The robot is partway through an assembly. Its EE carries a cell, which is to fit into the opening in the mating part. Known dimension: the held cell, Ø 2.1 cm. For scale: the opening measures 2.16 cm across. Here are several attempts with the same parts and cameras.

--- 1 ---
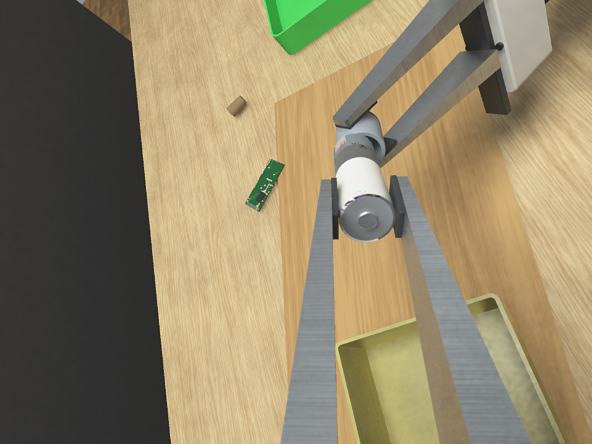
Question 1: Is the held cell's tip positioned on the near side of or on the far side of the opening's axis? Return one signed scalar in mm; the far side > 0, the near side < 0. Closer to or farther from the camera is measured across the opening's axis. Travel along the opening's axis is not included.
-4
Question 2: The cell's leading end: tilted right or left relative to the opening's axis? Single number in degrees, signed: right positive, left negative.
-2
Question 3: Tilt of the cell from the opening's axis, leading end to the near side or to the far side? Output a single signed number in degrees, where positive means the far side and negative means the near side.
12
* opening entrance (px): (361, 153)
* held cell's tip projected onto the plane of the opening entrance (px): (352, 147)
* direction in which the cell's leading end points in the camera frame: [0.04, -0.52, 0.85]
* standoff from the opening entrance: 5 mm

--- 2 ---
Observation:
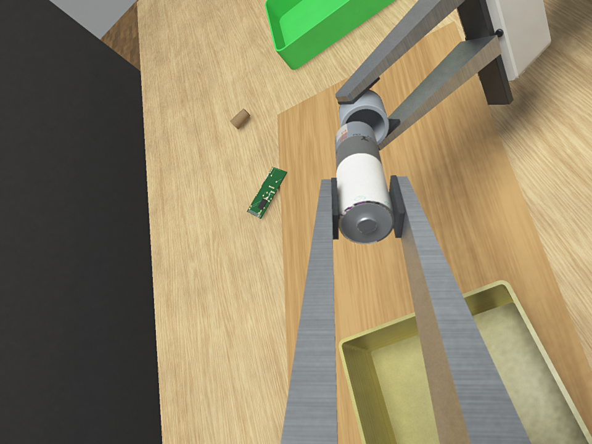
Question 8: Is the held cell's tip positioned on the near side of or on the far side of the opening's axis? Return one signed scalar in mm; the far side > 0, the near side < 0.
0
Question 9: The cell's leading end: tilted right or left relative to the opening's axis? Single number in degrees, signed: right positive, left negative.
0
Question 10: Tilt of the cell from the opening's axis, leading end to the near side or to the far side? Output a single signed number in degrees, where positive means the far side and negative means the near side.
0
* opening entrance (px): (364, 128)
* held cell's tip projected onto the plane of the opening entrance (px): (353, 131)
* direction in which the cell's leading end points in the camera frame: [0.05, -0.62, 0.78]
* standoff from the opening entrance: 11 mm

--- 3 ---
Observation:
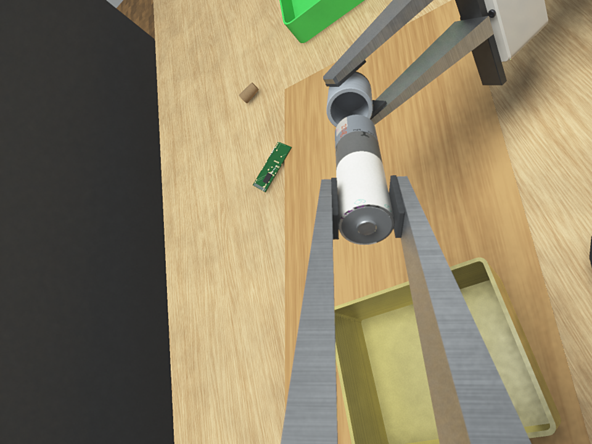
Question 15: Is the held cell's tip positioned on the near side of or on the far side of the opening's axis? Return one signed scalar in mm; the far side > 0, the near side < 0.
0
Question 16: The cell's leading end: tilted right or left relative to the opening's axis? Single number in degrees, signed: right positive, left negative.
-3
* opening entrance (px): (349, 110)
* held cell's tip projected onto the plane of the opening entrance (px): (355, 110)
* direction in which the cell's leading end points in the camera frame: [0.04, -0.68, 0.73]
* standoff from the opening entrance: 26 mm

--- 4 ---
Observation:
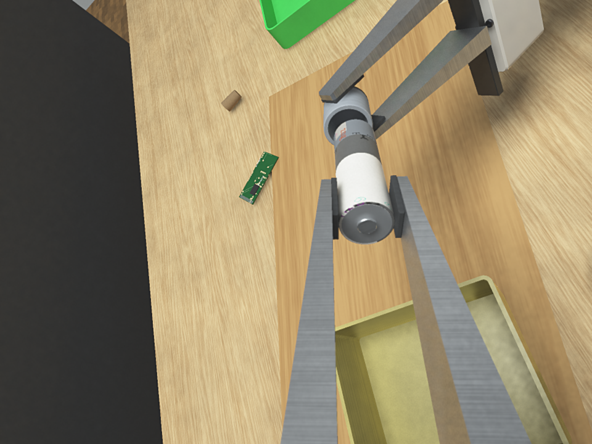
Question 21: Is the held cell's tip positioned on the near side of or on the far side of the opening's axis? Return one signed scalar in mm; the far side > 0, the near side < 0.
2
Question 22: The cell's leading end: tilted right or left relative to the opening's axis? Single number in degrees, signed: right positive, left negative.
-1
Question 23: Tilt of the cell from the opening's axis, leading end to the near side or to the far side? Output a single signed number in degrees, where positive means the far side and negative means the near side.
3
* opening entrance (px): (348, 128)
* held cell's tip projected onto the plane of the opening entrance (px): (353, 130)
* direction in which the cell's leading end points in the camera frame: [0.04, -0.64, 0.77]
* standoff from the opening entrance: 9 mm
